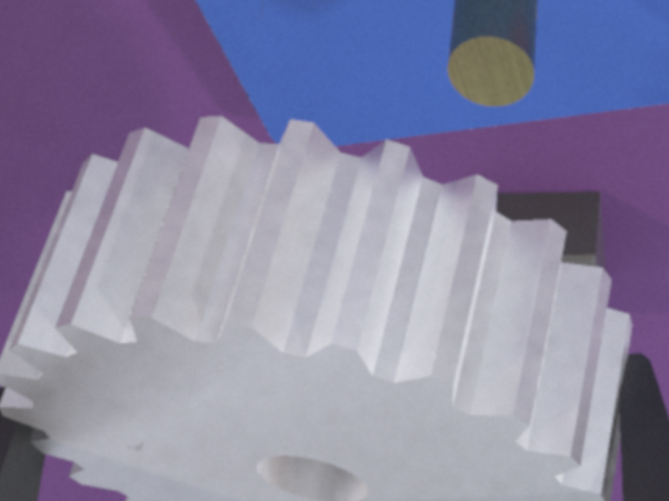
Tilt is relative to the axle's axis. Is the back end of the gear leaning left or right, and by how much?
Left, 6°

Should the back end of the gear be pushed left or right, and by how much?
Right, 6°

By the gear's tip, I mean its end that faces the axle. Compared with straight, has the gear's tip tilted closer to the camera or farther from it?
Closer to the camera.

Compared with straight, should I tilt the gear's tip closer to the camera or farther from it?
Farther from the camera.

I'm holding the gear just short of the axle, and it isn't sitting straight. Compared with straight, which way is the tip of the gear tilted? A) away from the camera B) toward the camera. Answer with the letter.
B

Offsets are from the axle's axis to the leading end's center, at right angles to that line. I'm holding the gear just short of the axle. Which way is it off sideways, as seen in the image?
Left.

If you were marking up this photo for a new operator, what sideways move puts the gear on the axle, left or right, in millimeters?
Right, 10.0 mm

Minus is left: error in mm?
-10.0 mm
